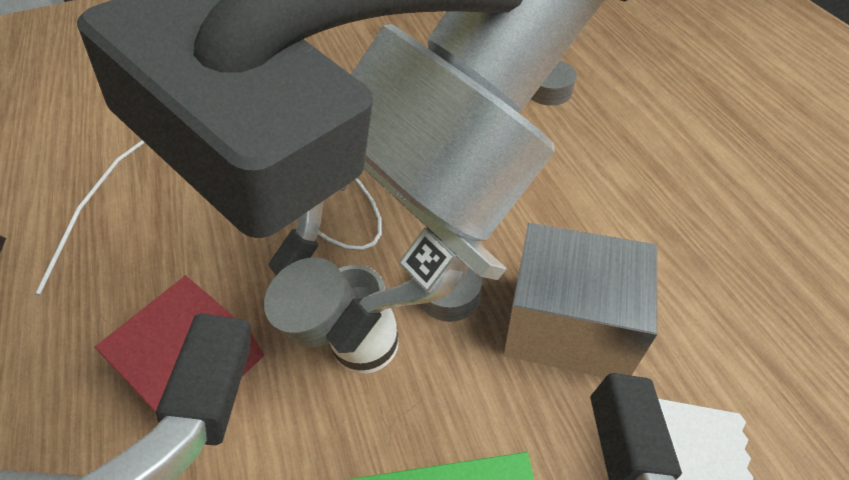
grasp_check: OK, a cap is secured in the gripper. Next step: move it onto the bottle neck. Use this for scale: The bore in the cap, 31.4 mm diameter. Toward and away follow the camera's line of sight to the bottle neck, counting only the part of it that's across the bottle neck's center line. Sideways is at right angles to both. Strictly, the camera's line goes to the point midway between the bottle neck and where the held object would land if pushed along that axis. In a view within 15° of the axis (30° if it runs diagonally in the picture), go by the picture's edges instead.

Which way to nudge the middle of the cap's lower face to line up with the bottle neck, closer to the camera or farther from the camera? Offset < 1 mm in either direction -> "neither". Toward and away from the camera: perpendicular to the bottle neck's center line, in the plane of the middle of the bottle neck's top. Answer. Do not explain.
farther
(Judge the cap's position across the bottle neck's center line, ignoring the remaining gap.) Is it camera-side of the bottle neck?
Yes.
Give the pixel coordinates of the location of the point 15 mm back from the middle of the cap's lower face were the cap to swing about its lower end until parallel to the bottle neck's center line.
(311, 291)
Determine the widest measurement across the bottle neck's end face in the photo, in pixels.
64 px
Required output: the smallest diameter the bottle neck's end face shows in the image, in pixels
53 px
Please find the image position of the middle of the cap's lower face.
(318, 310)
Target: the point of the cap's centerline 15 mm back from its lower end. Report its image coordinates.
(303, 293)
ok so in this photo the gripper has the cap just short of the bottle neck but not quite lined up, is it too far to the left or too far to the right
too far to the left
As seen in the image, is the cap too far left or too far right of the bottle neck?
Too far left
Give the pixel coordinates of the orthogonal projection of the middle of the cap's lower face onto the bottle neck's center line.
(350, 284)
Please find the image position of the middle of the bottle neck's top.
(352, 291)
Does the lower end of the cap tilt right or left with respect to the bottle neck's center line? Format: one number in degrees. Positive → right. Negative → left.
+12
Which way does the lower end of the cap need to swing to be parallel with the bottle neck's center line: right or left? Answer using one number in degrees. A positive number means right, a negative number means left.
-12
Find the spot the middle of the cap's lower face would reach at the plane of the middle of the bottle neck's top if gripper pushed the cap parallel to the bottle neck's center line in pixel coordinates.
(320, 316)
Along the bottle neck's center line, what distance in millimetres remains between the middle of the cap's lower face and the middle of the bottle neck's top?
5.0 mm
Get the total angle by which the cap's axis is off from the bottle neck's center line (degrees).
12°
